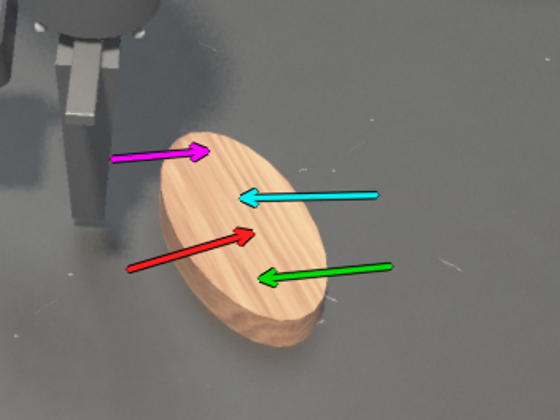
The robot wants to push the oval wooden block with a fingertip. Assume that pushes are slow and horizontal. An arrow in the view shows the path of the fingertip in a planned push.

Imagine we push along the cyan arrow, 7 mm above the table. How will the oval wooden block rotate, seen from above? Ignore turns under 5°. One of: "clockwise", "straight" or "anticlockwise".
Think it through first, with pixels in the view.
The push goes from (375, 195) to (242, 198).
In the view, it goes mostly left.
The center of mass is at (239, 234).
The push's line passes above the center of mass.
Pushing left, above the center of mass, turns it counterclockwise.
Answer: anticlockwise
